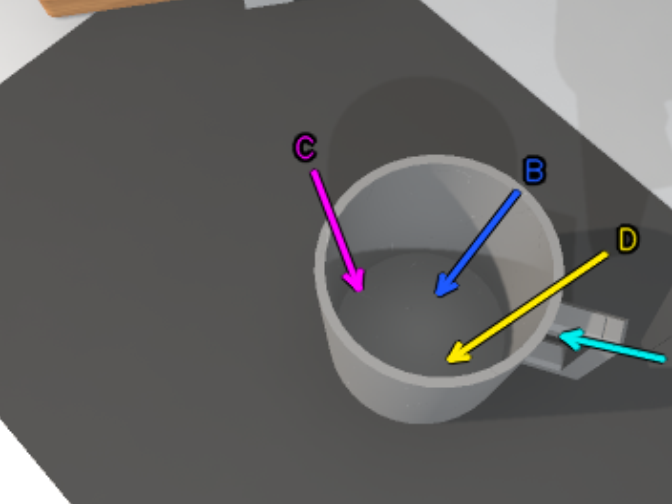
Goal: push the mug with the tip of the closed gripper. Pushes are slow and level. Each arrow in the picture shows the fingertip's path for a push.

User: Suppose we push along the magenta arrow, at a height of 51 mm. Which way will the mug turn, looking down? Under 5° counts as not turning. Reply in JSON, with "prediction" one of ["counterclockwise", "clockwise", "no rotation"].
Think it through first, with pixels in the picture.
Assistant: The push goes from [314, 172] to [358, 288].
In the picture, it goes mostly down.
The center of mass is at [439, 314]. Projected to the push's height, it's at [444, 301].
The push's line passes left of the center of mass.
Pushing down, left of the center of mass, turns it counterclockwise.
Answer: {"prediction": "counterclockwise"}
